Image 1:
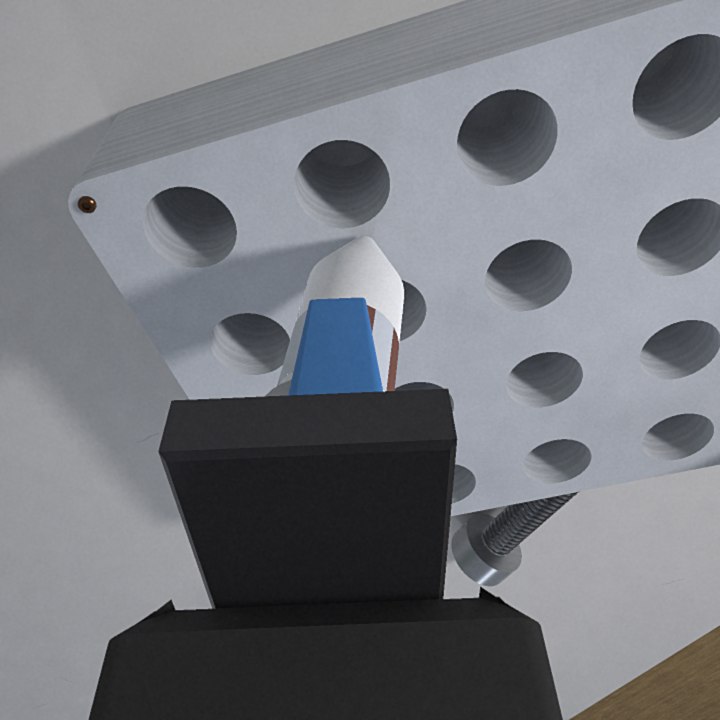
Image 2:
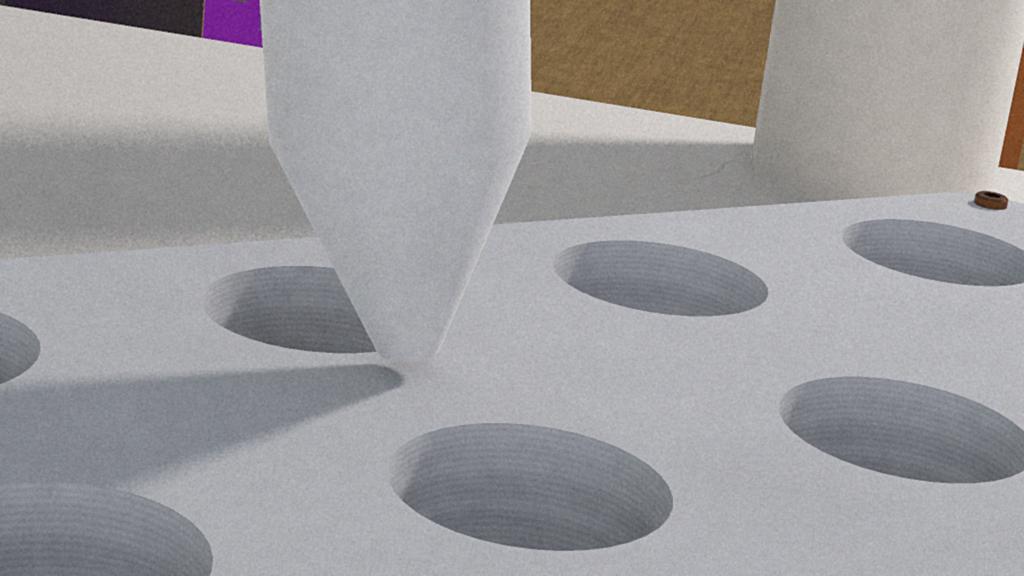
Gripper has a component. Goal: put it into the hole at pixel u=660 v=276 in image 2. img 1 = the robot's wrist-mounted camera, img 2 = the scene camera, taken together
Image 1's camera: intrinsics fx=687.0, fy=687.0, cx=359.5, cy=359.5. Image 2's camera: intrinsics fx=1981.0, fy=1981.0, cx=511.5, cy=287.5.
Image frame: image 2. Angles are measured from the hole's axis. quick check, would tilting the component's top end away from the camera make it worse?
no
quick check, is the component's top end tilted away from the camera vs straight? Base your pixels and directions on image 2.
no
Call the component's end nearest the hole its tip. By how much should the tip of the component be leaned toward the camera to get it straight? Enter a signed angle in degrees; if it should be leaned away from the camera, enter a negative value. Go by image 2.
2°
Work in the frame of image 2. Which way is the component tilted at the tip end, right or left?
Right
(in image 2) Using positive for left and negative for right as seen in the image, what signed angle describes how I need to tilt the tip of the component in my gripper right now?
7°
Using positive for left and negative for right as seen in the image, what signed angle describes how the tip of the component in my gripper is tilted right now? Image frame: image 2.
-7°
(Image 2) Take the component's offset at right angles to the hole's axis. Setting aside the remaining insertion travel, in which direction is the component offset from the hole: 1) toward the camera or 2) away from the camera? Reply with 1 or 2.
1
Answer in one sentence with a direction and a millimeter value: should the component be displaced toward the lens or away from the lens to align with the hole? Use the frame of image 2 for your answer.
It should be displaced 35.0 mm away from the lens.
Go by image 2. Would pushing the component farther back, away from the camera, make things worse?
No
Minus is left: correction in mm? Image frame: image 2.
23.4 mm
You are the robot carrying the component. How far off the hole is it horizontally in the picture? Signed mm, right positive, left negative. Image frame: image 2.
-23.4 mm
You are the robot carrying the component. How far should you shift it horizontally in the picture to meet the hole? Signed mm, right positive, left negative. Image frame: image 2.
+23.4 mm
